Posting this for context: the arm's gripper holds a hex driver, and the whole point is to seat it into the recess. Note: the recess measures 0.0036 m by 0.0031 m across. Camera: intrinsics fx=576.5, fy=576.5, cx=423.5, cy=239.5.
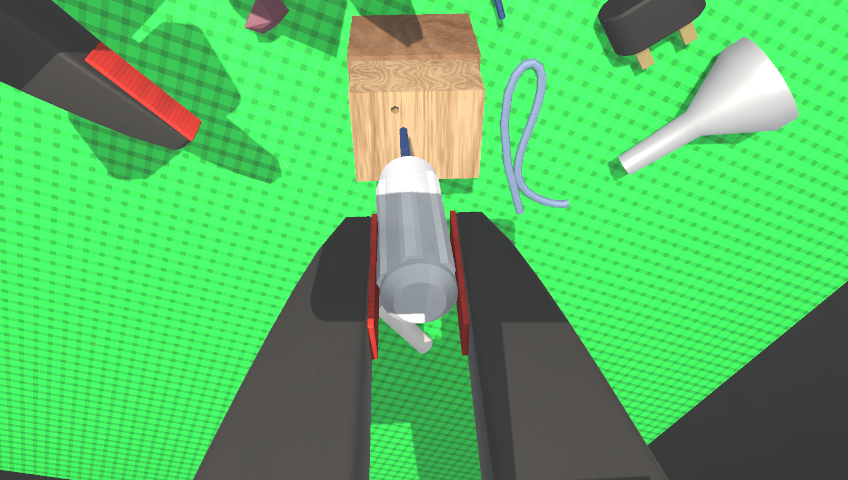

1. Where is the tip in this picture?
(403, 130)
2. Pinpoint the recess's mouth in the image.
(395, 109)
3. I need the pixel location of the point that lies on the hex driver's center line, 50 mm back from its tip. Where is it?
(409, 199)
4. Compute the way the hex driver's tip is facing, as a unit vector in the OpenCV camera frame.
[-0.07, -0.57, 0.82]
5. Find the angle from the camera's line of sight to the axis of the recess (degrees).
28°
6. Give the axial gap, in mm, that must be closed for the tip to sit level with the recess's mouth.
17.4 mm
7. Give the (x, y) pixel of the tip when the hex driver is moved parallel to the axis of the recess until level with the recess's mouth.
(402, 108)
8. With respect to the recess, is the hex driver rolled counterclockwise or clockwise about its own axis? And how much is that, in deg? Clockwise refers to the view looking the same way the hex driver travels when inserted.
Hard to tell from this view: probably between 15° clockwise and 16° counterclockwise. A closer look or another angle would help.
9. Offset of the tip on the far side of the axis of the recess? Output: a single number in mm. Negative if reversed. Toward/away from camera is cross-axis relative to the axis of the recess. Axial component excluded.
-0.6
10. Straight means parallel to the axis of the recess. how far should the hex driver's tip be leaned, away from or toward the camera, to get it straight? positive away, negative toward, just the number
-6°
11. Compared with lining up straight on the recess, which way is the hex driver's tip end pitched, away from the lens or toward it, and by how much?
Away from the lens, 6°
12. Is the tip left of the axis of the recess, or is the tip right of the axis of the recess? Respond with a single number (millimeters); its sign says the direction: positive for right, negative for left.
2.8
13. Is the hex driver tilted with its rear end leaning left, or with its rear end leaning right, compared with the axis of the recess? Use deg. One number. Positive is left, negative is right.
-1
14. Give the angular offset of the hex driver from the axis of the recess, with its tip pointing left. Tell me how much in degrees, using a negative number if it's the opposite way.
1
